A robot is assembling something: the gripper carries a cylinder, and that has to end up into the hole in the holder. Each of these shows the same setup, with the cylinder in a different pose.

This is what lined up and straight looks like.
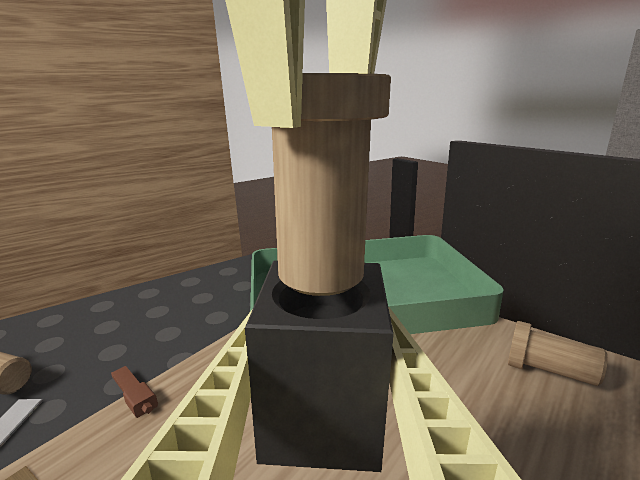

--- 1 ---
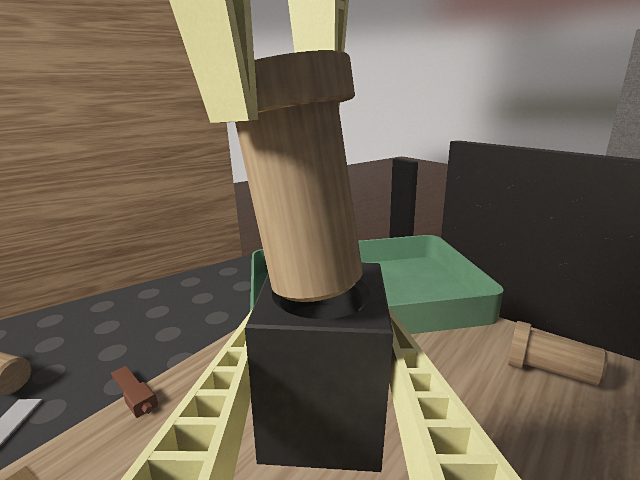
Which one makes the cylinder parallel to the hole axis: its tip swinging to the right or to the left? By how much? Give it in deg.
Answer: 9.6 deg left

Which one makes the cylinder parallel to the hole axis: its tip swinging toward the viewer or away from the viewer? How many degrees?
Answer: 5.2 deg away

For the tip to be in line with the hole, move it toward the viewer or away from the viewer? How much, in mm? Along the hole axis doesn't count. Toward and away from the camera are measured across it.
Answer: 8.4 mm away

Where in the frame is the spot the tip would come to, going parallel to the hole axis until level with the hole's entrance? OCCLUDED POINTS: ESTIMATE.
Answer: (318, 306)

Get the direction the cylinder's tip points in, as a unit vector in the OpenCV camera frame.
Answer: [0.17, 0.94, 0.28]

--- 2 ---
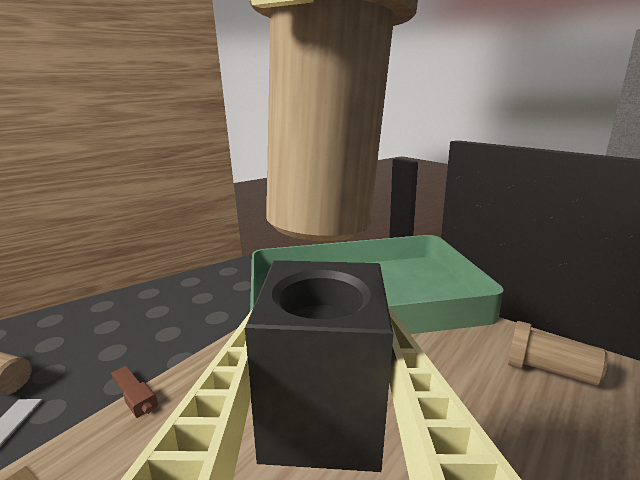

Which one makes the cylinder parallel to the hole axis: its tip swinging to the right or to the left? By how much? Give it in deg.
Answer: 3.8 deg right

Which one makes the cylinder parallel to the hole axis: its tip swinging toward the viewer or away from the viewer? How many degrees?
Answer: 2.5 deg away

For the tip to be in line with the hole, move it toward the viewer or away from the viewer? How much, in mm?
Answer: 13.4 mm away

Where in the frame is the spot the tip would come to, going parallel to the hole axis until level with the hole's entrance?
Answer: (318, 315)

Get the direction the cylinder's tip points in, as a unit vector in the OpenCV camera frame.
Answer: [-0.06, 0.94, 0.34]

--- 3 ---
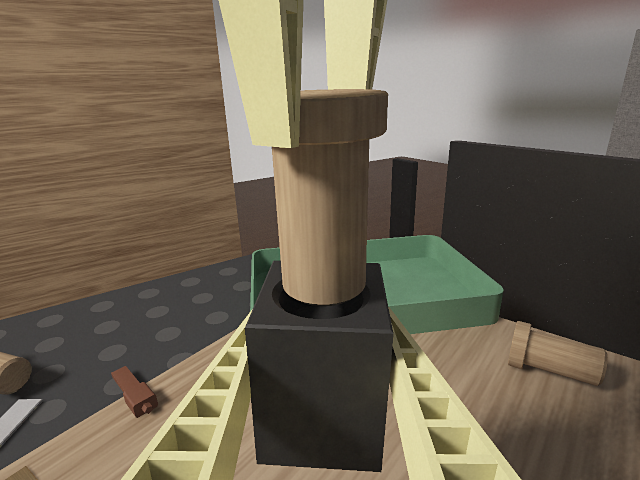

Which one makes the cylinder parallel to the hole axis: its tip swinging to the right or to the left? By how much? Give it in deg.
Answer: 1.6 deg left

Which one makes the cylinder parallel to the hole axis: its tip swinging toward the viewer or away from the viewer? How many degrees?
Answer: 2.8 deg toward

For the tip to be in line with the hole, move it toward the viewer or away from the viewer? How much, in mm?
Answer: 1.9 mm toward

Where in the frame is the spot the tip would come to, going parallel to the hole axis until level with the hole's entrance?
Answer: (324, 288)

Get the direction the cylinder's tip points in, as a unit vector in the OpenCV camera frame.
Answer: [0.03, 0.91, 0.42]

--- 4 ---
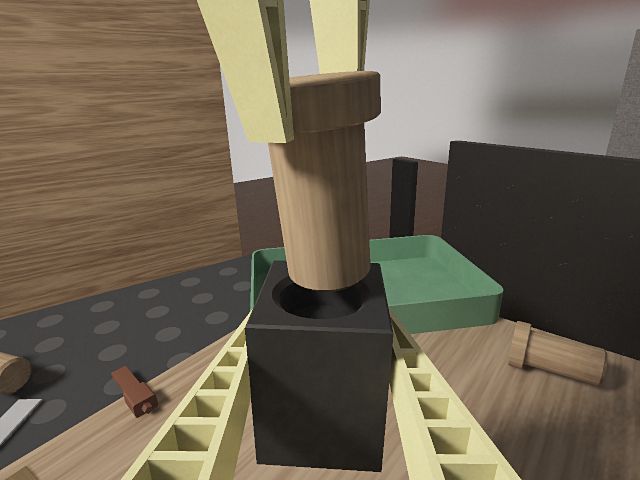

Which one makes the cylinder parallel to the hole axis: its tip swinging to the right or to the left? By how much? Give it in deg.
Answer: 5.5 deg left

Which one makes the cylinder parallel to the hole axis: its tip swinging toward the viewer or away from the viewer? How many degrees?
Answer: 5.4 deg toward

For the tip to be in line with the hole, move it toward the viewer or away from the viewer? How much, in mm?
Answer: 4.7 mm toward

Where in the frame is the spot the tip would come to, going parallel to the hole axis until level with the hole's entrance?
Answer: (329, 284)

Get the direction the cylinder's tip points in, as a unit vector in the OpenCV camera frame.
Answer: [0.10, 0.88, 0.46]

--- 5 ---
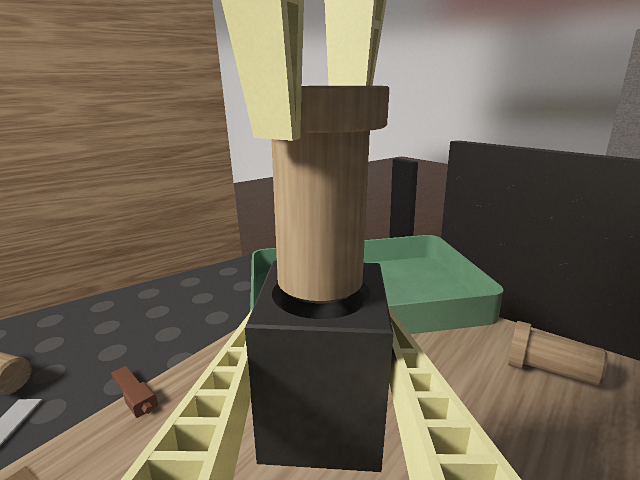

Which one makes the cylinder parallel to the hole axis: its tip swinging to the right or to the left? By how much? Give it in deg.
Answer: 0.1 deg right

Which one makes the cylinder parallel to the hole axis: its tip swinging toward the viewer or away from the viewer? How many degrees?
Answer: 0.0 deg

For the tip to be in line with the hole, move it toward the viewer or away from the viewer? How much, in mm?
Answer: 0.1 mm away

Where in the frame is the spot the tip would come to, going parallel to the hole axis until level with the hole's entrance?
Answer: (320, 291)

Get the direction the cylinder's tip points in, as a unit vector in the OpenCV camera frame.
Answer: [0.00, 0.93, 0.38]

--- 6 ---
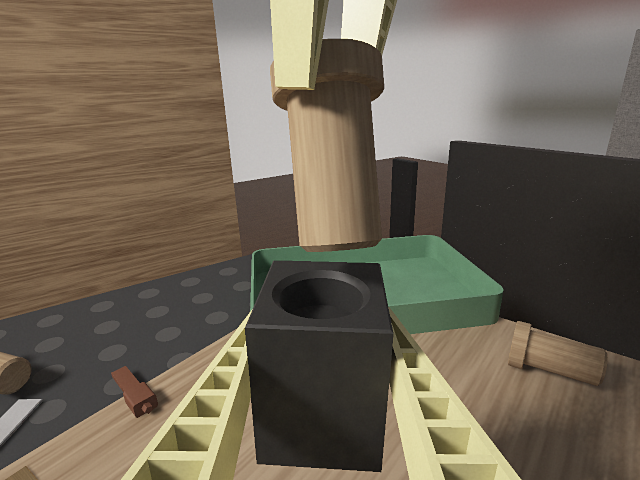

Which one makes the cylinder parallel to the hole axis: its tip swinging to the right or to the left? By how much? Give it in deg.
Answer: 5.6 deg left

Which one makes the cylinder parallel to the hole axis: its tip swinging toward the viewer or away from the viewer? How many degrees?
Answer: 19.8 deg away

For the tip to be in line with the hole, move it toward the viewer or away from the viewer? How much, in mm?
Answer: 6.4 mm toward

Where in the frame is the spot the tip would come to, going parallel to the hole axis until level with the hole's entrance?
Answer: (340, 282)

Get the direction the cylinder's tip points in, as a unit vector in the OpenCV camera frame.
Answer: [0.09, 1.00, 0.04]

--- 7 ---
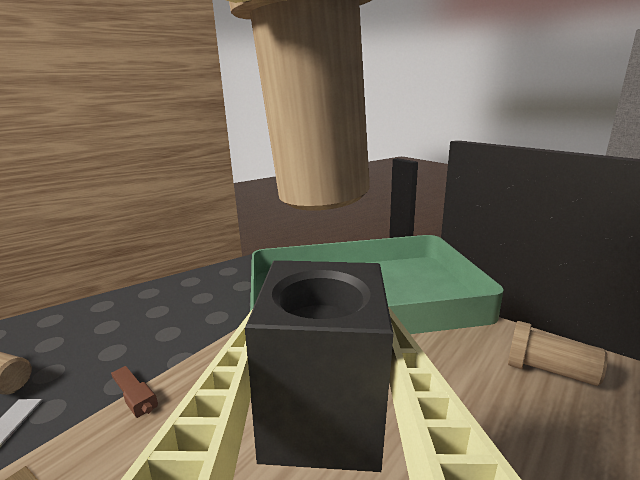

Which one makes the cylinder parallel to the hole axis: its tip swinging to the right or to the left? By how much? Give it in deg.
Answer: 6.2 deg left

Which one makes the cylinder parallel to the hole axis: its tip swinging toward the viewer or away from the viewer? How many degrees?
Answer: 2.3 deg toward

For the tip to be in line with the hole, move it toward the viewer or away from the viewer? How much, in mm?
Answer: 2.2 mm toward

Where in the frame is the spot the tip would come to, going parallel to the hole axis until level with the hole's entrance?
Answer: (324, 288)

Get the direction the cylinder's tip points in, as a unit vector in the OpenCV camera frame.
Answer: [0.11, 0.91, 0.41]
